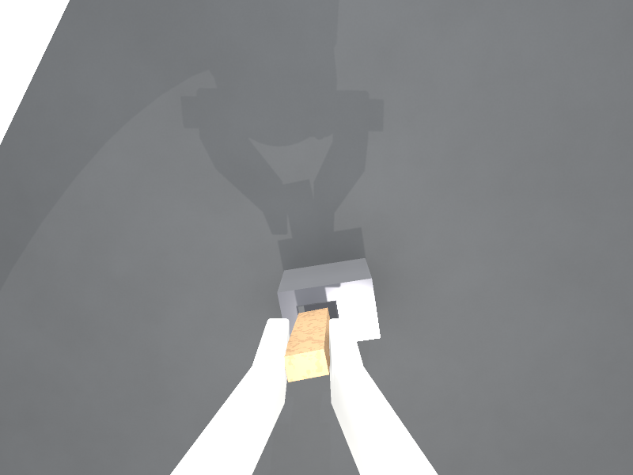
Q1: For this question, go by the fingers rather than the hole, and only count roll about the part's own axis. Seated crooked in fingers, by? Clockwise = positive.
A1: -12.1°

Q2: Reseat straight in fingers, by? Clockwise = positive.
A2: +12.1°

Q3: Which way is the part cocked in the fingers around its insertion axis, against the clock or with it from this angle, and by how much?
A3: Against the clock, 12.1°

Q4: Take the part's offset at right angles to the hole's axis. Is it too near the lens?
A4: No

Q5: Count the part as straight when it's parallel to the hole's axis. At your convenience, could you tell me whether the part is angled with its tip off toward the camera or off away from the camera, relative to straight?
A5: Away

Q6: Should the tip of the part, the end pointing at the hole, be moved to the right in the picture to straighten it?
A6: No

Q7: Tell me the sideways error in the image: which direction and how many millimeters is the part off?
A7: Left, 1.6 mm

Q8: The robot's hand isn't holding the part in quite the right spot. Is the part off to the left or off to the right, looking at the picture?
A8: It's off to the left.

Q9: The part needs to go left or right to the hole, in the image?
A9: Right
